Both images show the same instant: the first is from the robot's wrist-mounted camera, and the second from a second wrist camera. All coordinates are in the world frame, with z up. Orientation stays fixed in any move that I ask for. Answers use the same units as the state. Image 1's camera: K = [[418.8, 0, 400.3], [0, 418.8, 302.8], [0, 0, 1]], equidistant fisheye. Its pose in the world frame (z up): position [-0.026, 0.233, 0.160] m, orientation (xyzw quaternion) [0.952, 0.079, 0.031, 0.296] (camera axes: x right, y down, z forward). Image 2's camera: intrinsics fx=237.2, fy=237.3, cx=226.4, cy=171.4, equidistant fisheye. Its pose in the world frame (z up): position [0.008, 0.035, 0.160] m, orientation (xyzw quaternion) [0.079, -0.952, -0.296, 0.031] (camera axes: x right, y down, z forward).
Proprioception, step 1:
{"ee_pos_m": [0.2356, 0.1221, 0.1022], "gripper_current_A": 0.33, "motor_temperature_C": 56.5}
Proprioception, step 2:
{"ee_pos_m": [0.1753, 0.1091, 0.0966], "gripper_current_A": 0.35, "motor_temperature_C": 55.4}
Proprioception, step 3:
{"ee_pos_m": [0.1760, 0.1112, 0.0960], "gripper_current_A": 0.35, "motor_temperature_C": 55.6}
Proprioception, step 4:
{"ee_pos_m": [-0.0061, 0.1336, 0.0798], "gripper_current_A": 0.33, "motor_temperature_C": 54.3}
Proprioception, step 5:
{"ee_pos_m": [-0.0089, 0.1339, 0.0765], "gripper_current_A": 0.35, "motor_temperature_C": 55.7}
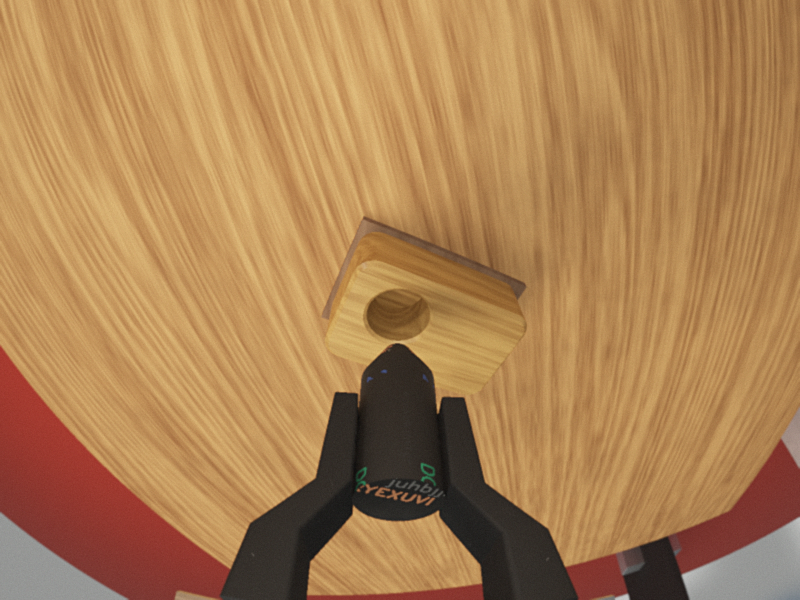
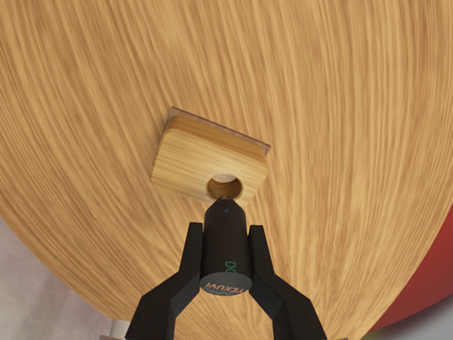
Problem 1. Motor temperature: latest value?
55.7 C
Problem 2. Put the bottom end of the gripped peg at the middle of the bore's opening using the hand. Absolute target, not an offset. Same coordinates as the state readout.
[-0.0091, 0.1375, 0.0600]
